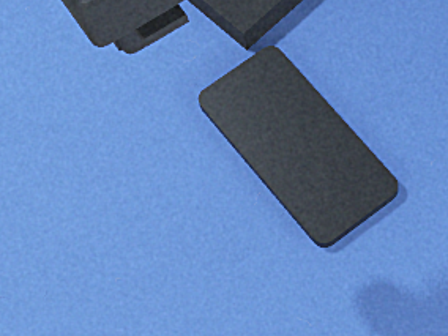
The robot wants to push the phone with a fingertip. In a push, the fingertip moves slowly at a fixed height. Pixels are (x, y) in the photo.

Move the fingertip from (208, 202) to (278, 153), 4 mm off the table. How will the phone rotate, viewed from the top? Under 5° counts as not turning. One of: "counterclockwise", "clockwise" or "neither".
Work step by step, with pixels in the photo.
In the photo, it goes mostly right.
The center of mass is at (296, 143).
The push's line passes through the center of mass.
Pushing right, through the center of mass, slides it with almost no turn.
Answer: neither
